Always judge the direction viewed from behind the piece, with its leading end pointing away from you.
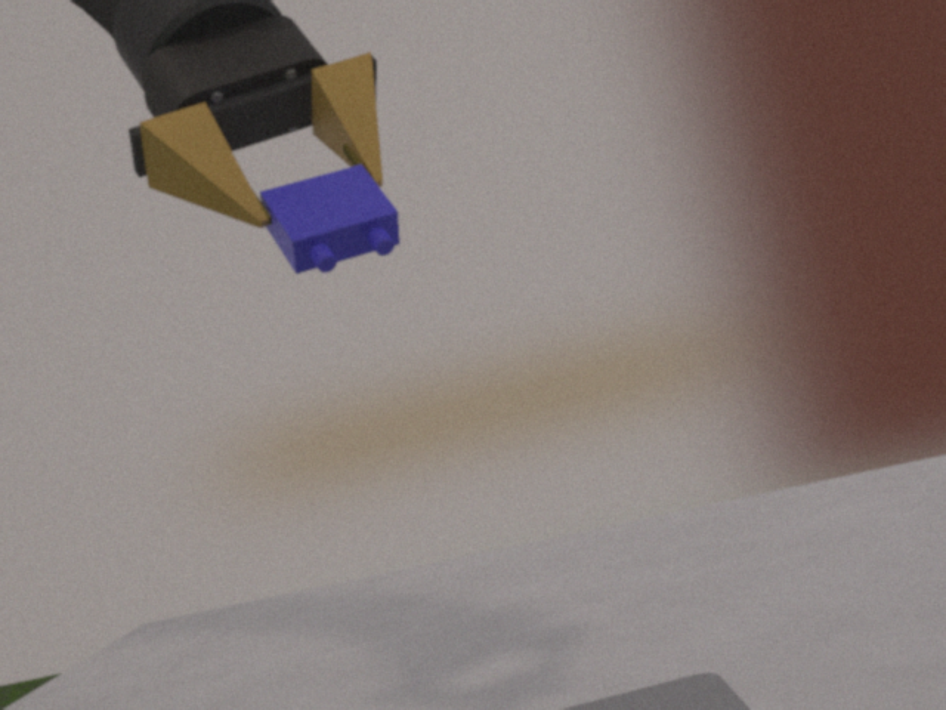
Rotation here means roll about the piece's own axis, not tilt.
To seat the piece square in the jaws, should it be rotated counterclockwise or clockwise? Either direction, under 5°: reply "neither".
neither
